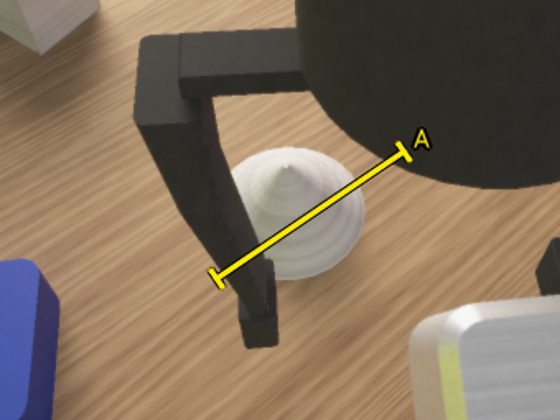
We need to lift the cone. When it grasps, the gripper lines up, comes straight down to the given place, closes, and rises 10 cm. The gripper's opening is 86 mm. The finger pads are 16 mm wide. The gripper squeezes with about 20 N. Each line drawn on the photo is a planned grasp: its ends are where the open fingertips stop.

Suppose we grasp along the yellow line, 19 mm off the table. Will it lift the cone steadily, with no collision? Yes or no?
No
